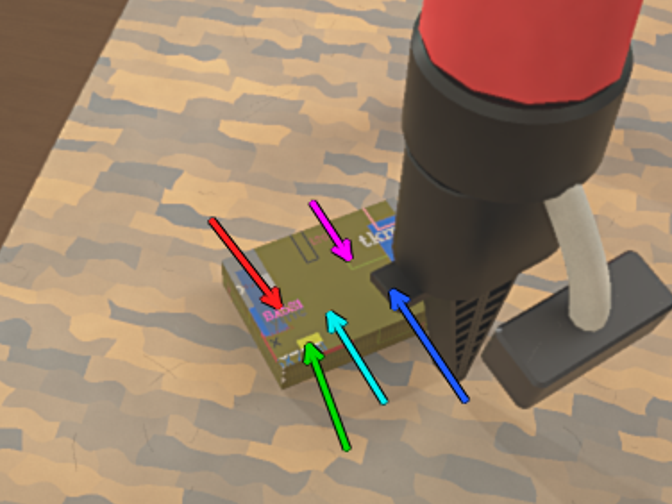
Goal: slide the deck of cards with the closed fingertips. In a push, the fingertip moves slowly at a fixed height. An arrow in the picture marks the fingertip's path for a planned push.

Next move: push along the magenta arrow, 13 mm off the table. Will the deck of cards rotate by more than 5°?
Yes.
